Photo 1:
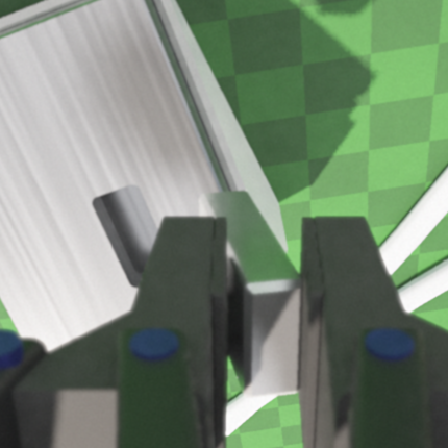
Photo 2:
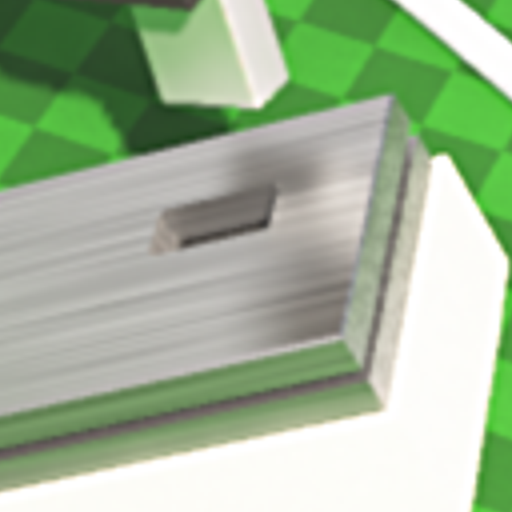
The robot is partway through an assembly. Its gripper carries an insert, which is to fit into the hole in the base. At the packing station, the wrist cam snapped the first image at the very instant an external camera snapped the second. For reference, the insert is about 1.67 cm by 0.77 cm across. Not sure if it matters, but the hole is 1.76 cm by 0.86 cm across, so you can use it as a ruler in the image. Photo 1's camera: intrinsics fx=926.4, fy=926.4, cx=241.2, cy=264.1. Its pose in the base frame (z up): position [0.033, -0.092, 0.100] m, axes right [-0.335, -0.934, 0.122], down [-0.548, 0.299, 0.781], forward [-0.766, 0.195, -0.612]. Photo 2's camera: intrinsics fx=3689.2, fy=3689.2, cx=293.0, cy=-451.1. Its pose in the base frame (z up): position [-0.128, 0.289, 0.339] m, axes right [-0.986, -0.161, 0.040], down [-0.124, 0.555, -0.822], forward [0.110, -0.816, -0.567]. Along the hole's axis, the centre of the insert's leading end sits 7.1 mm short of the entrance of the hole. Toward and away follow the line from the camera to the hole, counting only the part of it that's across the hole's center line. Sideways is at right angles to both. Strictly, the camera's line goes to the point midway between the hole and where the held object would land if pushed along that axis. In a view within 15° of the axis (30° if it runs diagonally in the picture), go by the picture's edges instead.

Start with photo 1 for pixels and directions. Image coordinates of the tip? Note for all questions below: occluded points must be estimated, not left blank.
(223, 239)
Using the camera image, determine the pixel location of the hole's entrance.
(134, 237)
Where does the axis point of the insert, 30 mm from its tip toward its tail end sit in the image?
(270, 333)
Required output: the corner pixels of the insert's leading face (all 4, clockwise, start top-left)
(203, 196), (241, 193), (241, 280), (205, 283)
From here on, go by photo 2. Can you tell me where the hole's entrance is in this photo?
(213, 219)
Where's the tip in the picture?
(227, 94)
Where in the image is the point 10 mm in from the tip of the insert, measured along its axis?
(204, 26)
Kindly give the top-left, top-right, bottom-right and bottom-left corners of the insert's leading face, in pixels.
(170, 103), (197, 81), (284, 85), (258, 107)
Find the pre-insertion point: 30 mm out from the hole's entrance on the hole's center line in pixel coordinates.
(108, 50)
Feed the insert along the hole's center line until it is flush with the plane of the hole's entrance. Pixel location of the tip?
(250, 133)
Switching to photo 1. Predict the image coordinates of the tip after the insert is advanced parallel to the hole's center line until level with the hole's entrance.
(226, 221)
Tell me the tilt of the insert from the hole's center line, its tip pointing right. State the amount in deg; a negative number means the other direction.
-15
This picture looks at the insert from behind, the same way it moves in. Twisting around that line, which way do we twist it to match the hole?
Counterclockwise.
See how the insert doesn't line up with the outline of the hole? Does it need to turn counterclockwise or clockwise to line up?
counterclockwise
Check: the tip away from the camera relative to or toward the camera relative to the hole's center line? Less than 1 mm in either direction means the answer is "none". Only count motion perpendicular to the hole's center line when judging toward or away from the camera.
toward
